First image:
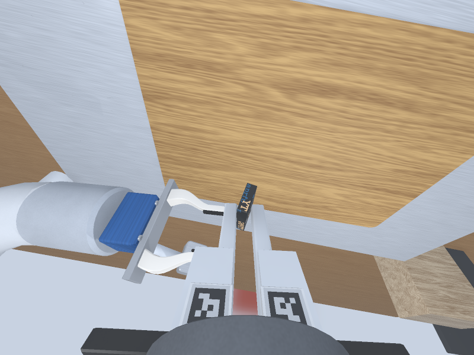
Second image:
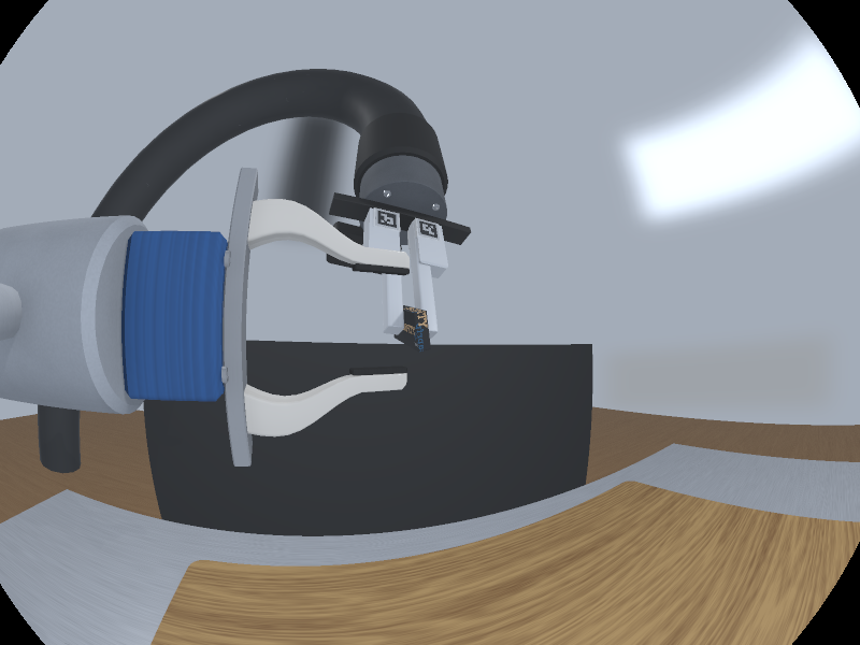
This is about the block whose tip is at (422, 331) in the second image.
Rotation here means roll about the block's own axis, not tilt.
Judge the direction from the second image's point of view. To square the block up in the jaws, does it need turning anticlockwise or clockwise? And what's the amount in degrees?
Clockwise, 18 degrees
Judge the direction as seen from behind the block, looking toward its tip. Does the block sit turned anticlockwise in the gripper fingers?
No
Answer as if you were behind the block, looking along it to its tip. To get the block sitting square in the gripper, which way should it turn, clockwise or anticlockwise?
Anticlockwise
